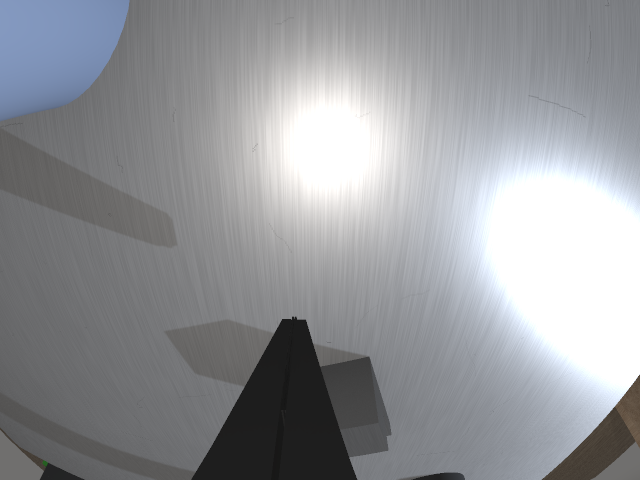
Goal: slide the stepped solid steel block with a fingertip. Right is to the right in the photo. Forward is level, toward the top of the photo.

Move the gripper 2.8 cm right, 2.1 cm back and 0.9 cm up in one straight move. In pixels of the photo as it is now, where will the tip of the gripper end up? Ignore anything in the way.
[368, 386]

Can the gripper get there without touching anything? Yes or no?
Yes
